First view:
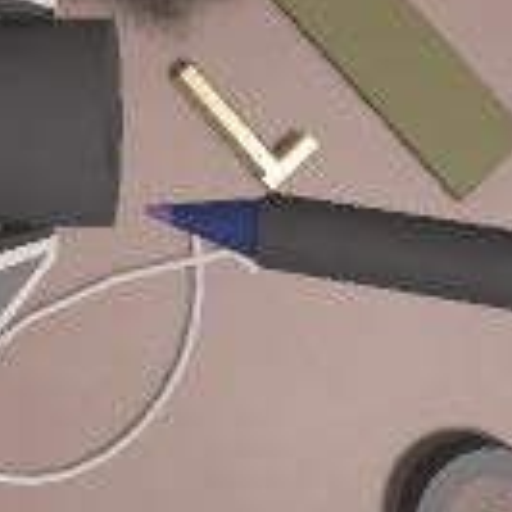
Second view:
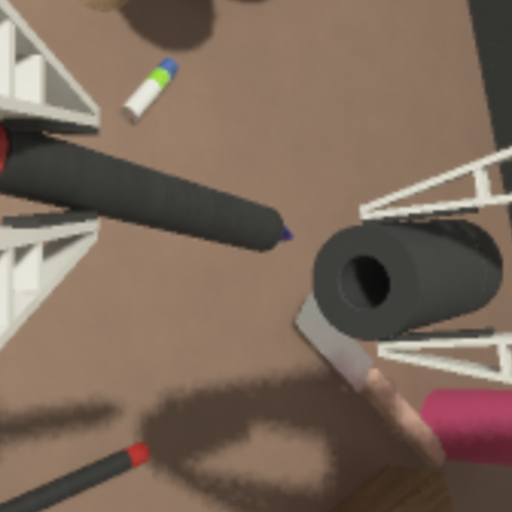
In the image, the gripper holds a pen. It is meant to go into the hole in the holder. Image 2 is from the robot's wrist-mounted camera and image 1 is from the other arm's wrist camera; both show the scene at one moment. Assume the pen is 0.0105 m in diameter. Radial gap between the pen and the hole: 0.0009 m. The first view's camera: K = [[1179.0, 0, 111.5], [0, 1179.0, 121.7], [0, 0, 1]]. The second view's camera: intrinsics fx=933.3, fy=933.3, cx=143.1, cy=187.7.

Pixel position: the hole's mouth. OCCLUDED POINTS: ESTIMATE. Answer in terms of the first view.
[113, 122]
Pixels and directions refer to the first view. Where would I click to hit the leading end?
[144, 210]
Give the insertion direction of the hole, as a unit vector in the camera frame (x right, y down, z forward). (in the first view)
[-1.00, 0.00, 0.10]
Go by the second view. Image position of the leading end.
[292, 237]
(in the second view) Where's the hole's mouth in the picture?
[363, 282]
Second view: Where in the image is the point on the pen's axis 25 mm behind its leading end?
[246, 224]
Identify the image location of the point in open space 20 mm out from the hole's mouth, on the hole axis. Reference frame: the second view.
[321, 290]
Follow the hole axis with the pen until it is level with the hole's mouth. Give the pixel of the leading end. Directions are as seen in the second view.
[298, 236]
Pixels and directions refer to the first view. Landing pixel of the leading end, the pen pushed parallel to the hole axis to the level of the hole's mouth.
[123, 209]
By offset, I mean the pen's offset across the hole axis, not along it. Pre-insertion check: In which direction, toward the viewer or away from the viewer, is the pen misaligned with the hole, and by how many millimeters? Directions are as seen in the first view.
Away from the viewer, 16 mm
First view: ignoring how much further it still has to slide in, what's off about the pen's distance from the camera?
it's too far
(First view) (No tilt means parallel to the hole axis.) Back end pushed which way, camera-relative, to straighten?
Away from the camera.
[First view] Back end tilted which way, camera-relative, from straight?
Toward the camera.
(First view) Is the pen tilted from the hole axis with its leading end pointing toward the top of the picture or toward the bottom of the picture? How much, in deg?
Up, 8°
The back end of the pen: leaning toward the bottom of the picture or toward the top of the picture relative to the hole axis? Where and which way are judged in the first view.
Down
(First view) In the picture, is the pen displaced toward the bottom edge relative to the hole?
Yes
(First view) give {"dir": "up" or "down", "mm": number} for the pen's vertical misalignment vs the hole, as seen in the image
{"dir": "down", "mm": 12}
